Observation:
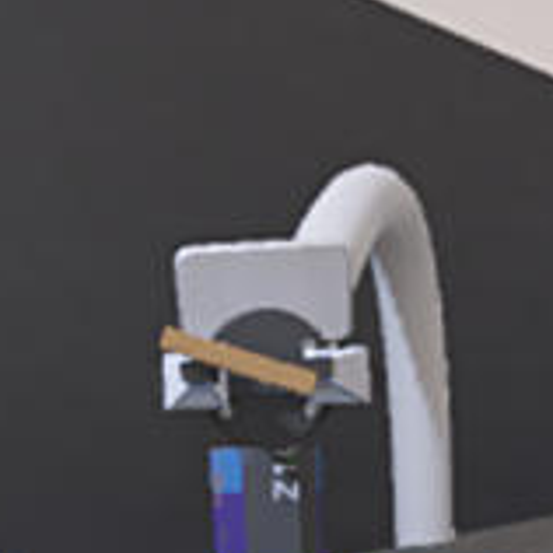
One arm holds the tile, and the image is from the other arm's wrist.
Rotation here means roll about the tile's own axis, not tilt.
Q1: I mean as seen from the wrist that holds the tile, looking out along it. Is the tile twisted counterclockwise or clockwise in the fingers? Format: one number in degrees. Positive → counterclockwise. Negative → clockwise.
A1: 19
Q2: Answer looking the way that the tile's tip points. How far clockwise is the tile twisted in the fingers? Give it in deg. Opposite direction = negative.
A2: -19
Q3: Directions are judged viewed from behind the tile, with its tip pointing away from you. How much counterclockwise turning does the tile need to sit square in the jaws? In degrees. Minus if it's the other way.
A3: -19
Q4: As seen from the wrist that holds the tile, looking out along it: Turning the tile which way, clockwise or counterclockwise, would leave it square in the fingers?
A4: clockwise
